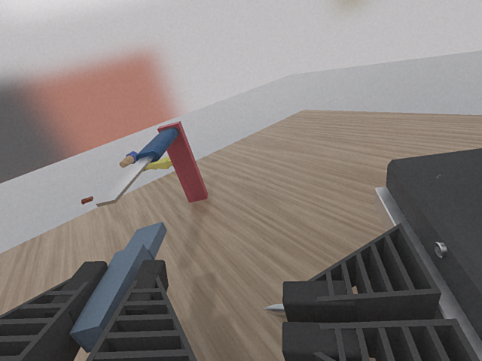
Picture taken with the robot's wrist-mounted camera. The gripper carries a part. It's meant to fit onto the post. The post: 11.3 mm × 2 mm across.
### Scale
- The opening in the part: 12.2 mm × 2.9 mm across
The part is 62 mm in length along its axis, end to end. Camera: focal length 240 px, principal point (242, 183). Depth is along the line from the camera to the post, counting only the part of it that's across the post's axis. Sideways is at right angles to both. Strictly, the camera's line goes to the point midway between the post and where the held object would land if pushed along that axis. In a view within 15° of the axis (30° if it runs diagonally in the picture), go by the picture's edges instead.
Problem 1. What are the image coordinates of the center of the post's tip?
(106, 203)
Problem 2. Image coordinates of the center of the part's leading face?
(152, 229)
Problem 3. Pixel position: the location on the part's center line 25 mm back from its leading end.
(135, 260)
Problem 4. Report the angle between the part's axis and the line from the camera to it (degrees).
38°
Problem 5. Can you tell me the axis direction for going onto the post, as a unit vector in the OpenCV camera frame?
[0.00, -0.48, 0.88]
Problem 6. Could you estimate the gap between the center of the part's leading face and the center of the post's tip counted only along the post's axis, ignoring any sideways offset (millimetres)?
3.2 mm
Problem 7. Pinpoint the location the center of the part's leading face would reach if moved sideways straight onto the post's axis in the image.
(103, 206)
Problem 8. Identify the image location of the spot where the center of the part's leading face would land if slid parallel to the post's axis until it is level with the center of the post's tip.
(154, 226)
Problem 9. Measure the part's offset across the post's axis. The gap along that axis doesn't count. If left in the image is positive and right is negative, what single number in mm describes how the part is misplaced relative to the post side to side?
-27.8 mm
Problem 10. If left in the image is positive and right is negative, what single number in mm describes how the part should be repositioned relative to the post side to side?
+27.8 mm
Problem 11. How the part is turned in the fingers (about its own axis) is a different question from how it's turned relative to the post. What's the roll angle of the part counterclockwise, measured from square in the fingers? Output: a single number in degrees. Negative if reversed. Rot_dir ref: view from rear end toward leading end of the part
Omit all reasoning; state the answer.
18
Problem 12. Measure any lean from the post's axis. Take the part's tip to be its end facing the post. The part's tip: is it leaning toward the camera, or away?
away
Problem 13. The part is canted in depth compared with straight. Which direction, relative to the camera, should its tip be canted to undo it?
Toward the camera
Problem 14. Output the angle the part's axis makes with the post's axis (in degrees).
6°
